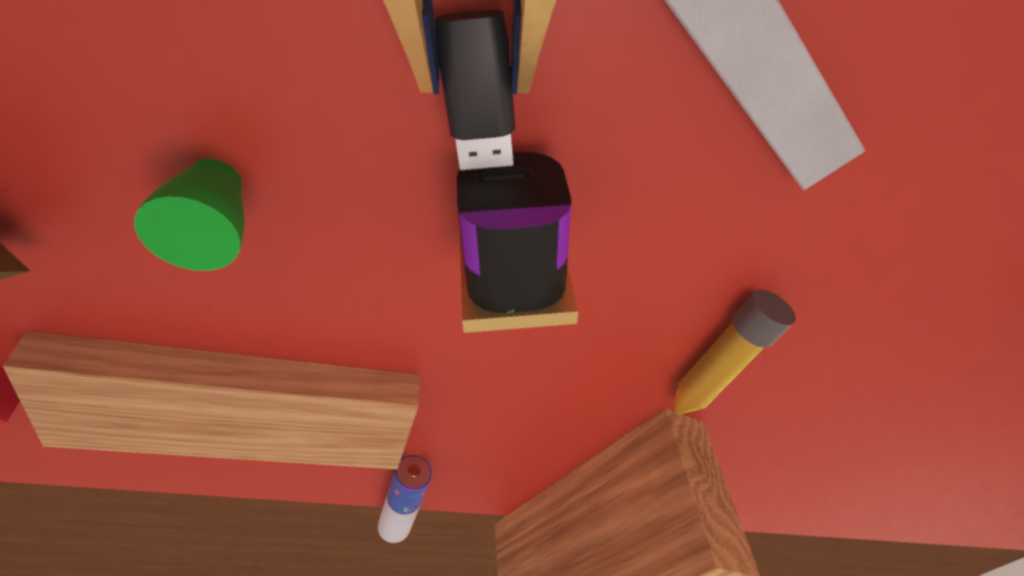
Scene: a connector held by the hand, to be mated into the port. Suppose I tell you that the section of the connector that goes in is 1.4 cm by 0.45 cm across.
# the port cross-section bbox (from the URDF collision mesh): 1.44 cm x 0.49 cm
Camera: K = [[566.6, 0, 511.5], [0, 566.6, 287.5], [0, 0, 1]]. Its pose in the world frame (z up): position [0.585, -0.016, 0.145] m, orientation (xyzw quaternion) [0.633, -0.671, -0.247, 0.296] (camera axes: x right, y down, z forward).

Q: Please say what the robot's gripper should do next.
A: Swing the connector's back end 3° right and 9° towards the camera, pivoting on its leading end. Turn it 3° counterclockwise, as seen from its back end. Shift the connector 4.5 mm right and 0.8 mm towards the camera. Then guide it straight in.
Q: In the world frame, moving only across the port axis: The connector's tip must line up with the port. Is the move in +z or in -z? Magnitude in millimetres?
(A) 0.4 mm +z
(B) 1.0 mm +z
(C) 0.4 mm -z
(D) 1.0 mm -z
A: B
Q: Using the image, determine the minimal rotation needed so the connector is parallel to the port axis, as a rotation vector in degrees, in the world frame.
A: [0, -9, -3]
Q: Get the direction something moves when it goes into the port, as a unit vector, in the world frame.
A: [-1.00, 0.00, 0.00]
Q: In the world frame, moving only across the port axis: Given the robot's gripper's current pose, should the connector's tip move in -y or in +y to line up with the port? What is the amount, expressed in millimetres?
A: 4.5 mm -y
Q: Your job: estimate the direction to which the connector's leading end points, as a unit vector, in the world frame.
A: [-0.99, -0.05, 0.15]
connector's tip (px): (486, 164)
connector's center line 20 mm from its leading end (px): (477, 89)
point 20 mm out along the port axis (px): (501, 105)
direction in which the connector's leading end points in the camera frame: [0.08, 0.80, 0.60]
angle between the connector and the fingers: 35°
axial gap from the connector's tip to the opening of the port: 2.8 mm
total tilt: 9°
